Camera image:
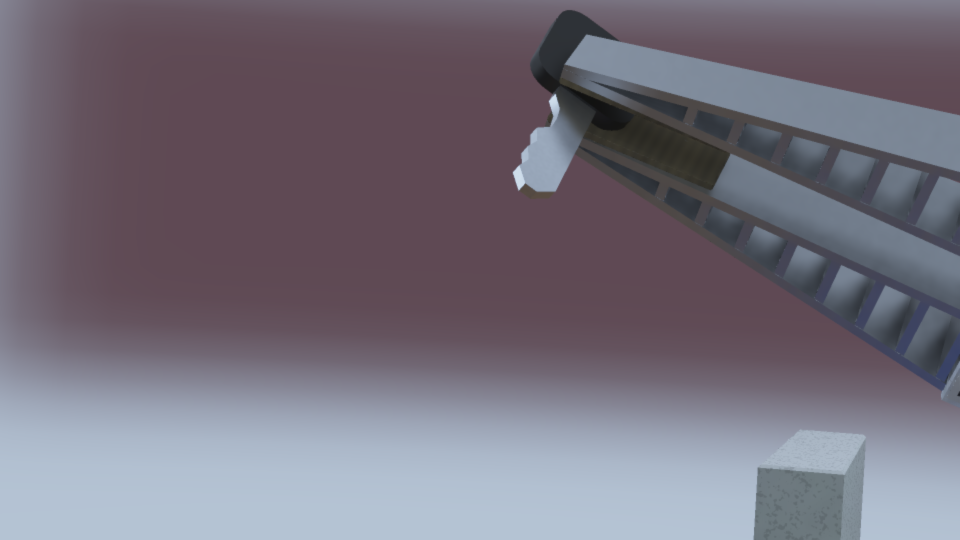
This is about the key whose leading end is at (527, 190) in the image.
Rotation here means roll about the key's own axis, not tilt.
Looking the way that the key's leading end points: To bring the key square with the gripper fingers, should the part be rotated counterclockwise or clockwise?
clockwise
